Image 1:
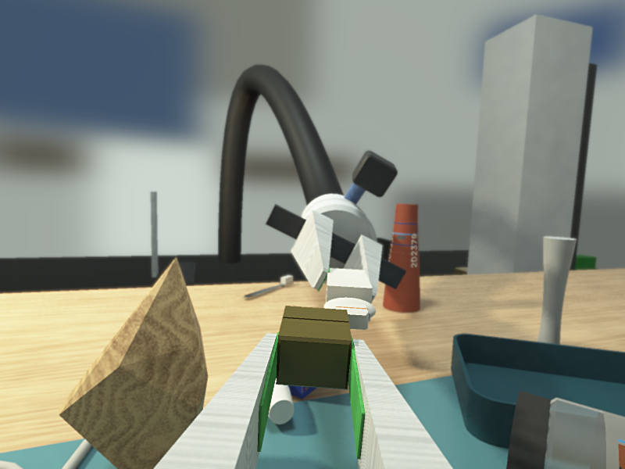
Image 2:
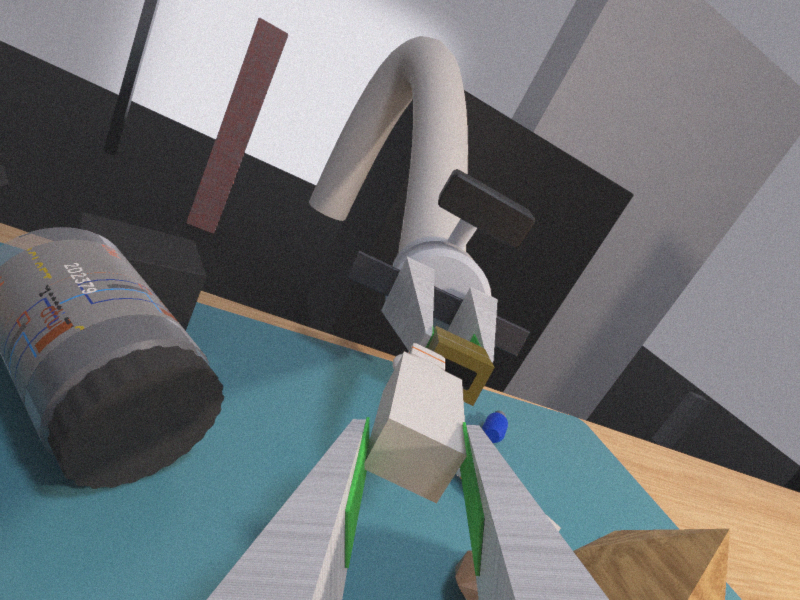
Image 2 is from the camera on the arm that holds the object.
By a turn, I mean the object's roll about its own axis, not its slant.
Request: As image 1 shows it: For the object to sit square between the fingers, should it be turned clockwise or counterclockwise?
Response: clockwise

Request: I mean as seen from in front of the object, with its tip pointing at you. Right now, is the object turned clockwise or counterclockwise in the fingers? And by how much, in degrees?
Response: counterclockwise, 24°

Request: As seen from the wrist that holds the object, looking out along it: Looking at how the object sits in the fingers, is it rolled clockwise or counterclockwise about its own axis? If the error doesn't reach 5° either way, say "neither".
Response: clockwise

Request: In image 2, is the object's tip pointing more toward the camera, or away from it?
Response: away
